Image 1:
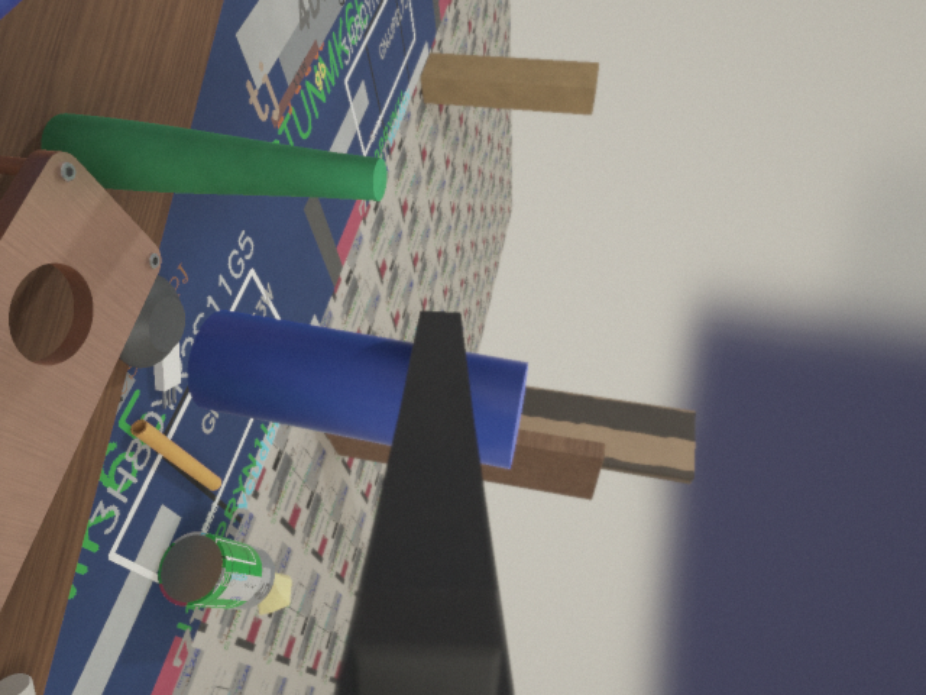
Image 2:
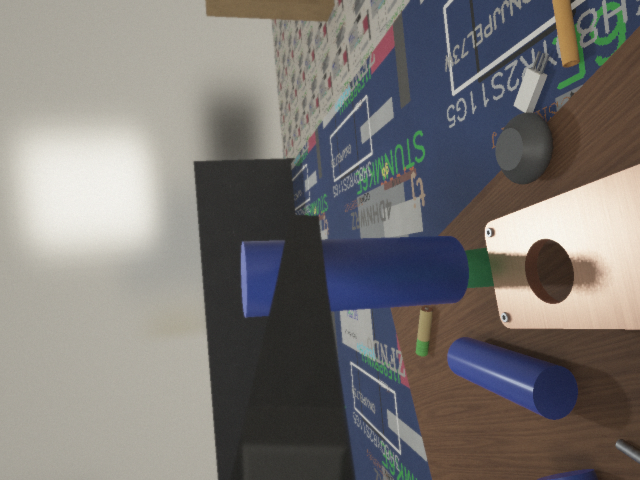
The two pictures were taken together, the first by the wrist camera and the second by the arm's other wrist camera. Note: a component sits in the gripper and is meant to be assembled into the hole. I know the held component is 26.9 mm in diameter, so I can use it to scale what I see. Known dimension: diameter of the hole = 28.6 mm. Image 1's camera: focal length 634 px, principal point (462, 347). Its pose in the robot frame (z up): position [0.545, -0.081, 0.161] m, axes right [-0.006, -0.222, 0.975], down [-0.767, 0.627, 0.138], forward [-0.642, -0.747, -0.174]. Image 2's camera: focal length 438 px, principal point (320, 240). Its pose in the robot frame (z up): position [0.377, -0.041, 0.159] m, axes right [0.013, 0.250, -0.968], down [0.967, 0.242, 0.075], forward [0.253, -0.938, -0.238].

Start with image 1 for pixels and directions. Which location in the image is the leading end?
(217, 359)

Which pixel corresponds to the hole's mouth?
(54, 314)

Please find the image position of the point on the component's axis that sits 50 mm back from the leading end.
(396, 392)

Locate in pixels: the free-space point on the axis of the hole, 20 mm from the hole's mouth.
(118, 324)

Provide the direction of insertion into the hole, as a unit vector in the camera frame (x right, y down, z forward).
[-0.98, -0.14, 0.17]

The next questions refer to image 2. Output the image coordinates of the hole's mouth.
(547, 271)

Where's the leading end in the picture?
(449, 269)

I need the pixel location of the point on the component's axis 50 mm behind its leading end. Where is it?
(329, 275)

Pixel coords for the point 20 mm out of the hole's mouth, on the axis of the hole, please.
(507, 275)

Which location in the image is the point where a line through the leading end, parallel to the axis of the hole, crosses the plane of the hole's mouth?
(552, 259)

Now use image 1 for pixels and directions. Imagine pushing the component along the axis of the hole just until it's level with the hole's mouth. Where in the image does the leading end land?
(59, 335)

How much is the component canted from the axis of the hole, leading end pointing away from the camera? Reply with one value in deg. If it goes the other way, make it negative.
-2

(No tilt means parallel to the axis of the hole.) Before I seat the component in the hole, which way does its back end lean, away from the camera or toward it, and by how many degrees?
Away from the camera, by 2 degrees.

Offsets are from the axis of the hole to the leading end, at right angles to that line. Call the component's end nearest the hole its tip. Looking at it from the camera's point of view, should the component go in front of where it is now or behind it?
front

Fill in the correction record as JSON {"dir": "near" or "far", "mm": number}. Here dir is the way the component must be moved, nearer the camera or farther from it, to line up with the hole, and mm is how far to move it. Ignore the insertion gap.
{"dir": "near", "mm": 3}

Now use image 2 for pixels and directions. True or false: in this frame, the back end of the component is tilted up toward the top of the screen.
True

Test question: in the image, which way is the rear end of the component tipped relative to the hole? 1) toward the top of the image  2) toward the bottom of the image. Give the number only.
1
